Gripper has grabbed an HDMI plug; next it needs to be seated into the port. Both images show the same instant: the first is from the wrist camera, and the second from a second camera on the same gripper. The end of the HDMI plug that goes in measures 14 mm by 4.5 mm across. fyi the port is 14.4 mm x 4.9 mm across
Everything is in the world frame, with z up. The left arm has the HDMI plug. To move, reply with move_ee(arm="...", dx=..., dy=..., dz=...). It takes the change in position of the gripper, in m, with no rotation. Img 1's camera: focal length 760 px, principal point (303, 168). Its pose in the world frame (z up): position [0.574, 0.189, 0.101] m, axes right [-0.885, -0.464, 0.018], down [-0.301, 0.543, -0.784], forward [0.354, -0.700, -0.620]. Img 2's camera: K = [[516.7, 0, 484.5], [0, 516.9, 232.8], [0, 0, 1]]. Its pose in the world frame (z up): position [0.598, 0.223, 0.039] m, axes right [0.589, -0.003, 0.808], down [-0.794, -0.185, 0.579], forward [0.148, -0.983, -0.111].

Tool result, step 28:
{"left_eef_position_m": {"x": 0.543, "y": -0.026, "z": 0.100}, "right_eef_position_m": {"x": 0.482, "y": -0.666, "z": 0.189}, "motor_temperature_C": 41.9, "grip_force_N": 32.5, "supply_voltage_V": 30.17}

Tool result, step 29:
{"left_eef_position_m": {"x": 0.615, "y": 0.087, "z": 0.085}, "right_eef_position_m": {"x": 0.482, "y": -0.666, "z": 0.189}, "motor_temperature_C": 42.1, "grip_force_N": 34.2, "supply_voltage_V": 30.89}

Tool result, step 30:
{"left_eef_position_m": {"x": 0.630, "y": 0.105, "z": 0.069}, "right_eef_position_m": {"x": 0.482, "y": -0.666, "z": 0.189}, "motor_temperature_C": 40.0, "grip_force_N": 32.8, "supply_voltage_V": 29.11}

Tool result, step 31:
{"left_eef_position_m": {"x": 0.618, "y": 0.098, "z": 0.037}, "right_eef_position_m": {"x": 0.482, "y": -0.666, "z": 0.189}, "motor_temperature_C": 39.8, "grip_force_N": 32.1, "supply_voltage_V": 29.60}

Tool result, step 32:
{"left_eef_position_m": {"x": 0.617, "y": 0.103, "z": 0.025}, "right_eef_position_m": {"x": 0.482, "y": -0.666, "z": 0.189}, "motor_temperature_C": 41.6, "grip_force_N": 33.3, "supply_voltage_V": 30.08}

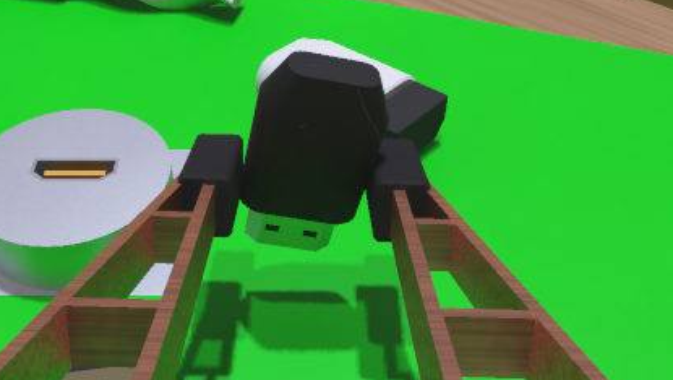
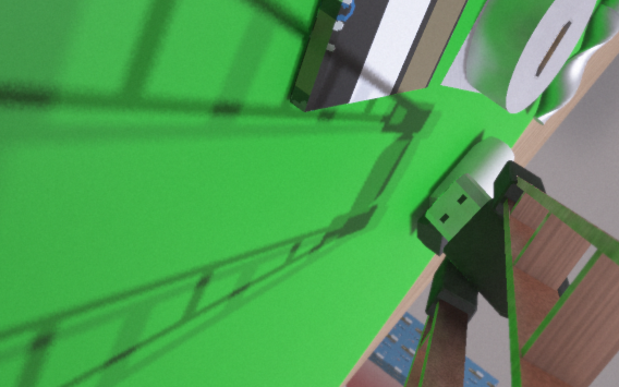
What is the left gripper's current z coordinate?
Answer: 0.025
